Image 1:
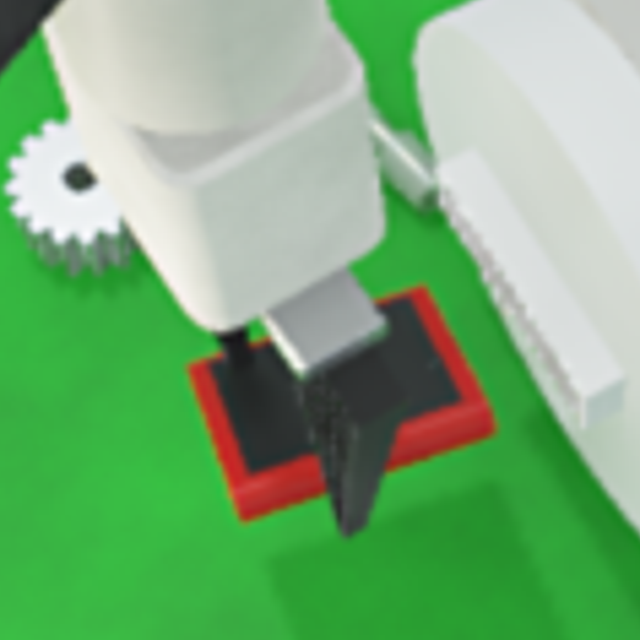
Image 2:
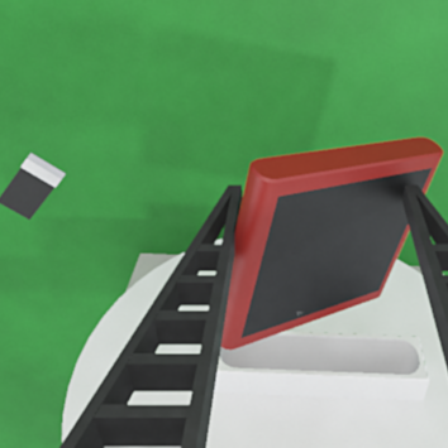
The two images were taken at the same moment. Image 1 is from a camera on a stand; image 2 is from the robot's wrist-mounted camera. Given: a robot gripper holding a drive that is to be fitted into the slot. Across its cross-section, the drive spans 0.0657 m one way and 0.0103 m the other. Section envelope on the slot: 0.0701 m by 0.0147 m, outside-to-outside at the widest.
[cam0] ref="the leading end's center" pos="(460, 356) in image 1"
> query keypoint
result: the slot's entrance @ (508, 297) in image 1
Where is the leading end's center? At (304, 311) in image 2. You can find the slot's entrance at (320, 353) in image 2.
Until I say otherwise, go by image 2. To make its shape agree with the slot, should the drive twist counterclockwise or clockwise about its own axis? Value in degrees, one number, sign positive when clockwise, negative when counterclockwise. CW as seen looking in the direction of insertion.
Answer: 31.9
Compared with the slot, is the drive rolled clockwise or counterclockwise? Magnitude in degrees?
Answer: 31.9 degrees counterclockwise
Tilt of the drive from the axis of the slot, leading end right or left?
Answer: Left
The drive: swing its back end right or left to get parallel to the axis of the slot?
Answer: Left
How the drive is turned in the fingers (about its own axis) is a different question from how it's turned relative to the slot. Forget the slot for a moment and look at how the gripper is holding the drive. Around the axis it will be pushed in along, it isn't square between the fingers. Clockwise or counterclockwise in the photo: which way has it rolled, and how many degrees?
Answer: counterclockwise, 31.9 degrees
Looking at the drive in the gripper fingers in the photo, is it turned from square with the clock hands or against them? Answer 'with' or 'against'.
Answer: against
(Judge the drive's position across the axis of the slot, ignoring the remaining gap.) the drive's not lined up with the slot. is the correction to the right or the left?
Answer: to the right
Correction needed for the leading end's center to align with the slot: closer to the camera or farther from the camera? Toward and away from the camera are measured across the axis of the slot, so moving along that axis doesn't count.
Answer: Closer
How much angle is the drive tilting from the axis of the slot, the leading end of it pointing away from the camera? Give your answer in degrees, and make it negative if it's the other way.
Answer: -1.3
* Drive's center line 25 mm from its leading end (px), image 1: (363, 389)
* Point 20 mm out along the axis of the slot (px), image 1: (438, 334)
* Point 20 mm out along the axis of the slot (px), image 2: (325, 313)
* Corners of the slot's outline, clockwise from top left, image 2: (223, 331), (414, 339), (422, 375), (217, 367)
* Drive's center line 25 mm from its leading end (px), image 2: (322, 257)
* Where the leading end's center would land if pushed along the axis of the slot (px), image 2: (301, 345)
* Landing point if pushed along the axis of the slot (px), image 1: (522, 323)
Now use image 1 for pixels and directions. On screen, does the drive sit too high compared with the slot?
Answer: No
